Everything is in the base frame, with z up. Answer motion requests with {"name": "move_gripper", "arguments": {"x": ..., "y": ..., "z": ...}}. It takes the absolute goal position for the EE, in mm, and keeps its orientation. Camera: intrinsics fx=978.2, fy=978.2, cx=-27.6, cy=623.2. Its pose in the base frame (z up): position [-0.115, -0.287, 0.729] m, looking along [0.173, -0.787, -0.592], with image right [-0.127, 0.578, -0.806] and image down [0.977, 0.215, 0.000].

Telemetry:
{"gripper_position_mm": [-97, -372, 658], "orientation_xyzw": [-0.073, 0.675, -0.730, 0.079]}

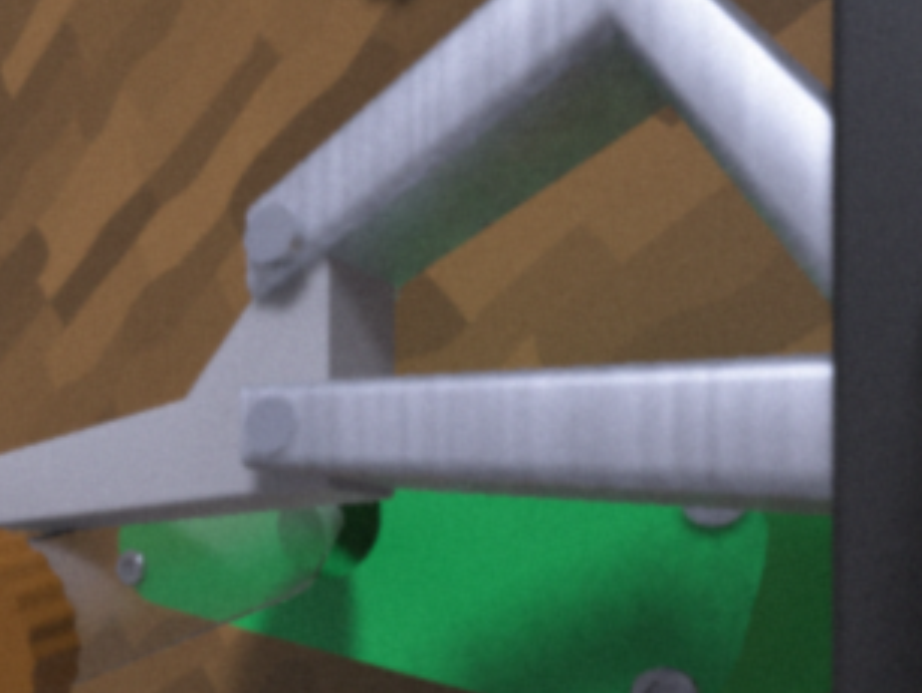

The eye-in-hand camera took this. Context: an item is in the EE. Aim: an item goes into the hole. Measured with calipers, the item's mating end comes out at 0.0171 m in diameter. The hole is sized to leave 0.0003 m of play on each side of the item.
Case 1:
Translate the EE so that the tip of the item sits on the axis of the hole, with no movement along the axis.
{"name": "move_gripper", "arguments": {"x": -97, "y": -374, "z": 658}}
